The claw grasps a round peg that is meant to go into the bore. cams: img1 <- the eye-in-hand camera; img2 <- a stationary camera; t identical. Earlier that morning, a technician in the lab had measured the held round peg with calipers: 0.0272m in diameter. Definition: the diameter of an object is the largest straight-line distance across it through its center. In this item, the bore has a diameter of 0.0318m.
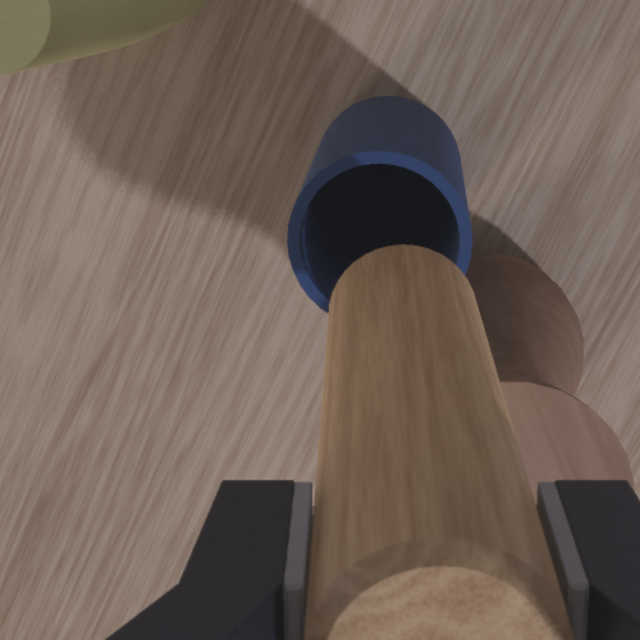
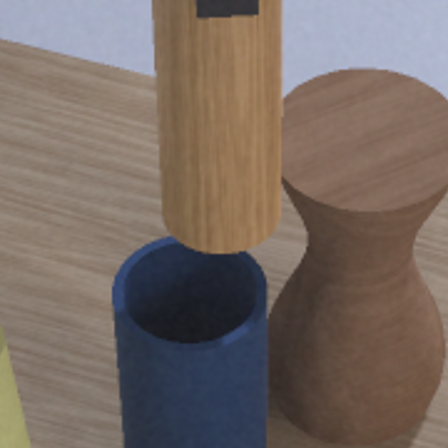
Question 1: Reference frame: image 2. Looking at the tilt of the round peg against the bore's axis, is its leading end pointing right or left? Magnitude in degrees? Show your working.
Leading end at (221, 218)
50 mm back along its center line: (218, 45)
If it were straight, that would be at (219, 52)
The difference has a component of 0.6 px left
At about 4.74 px/mm, that's 0.6 / 4.74 = 0.1 mm
Its back end leans asin(0.1 / 50) = 0° that way
Answer: 0°
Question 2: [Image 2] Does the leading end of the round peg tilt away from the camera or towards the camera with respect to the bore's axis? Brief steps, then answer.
If it were straight, the round peg would be seen about 43° from end-on
It's seen about 46° from end-on
Its back end leans 46 - 43 = 3° away from the camera, so its leading end points towards the camera
Answer: towards
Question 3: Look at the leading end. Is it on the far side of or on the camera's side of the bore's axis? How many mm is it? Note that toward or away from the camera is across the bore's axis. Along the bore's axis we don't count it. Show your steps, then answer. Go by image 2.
Image 2: leading end at (221, 218), bore at (190, 291)
Image 1: leading end at (402, 312), bore at (379, 242)
Let g be the gap along the axis, d the offset away from image 2's camera, and s the offset to the right in image 2
s ≈ 7.8 mm
In image 2 it looks 16.5 mm out along the axis: 0.66 g + 0.75 d - 0.01 s = 16.5
In image 1 it looks 5.8 mm across the axis (right is positive): 1.0 d + 0.05 s = 5.8
Solving: g = 19.0 mm, d = 5.4 mm
Answer: 5.4 mm to the far side
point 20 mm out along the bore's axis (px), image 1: (375, 272)
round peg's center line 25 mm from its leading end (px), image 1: (407, 363)
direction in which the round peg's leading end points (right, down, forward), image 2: [-0.01, 0.60, 0.80]
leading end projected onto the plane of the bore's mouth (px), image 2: (222, 273)
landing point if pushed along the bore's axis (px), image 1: (403, 281)
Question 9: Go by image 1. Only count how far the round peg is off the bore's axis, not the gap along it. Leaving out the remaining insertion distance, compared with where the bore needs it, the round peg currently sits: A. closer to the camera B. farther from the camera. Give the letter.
B
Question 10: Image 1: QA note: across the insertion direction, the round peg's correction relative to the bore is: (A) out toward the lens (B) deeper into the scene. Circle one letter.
A
